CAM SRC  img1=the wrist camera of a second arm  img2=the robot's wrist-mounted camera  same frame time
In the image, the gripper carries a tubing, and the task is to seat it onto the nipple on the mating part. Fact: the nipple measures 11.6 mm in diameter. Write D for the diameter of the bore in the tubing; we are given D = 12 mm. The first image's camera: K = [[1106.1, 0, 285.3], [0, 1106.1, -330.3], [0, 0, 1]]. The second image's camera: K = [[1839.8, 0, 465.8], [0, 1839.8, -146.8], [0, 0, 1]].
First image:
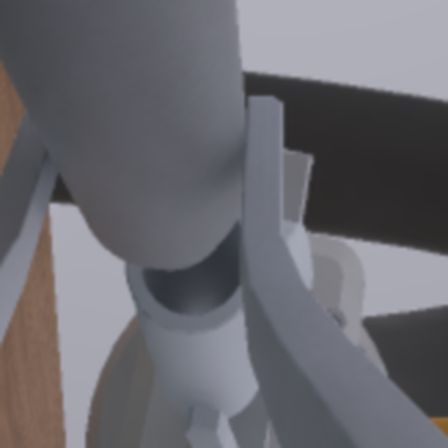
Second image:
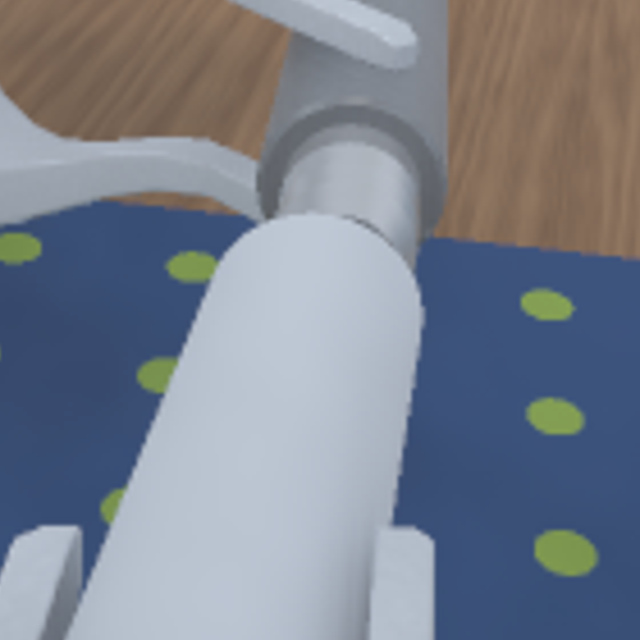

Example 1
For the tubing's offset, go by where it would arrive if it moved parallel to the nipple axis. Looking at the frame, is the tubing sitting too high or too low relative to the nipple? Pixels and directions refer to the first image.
Too low

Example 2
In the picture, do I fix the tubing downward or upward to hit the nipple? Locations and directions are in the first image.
Fix it upward in the picture.

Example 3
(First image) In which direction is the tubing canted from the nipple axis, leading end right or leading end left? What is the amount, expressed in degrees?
1 degree right

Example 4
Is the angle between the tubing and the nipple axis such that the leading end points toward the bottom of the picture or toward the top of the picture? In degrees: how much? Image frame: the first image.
4 degrees up

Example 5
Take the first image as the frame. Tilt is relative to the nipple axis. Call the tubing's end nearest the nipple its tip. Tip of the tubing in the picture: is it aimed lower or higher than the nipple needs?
higher

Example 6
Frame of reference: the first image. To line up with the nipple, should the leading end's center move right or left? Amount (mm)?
1.3 mm left

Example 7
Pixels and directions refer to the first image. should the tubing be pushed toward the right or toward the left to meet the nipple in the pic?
toward the left
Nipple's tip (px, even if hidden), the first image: [176, 217]
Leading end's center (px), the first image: [194, 255]
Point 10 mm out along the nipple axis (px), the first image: [183, 240]
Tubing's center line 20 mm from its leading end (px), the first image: [202, 304]
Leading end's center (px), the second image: [315, 311]
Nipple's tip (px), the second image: [341, 270]
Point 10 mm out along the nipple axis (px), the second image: [333, 334]
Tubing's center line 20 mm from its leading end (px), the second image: [271, 467]
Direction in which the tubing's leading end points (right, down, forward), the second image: [0.05, -0.24, 0.97]
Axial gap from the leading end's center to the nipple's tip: 9.6 mm
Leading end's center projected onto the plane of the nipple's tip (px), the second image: [324, 251]
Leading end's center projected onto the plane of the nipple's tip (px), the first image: [188, 233]
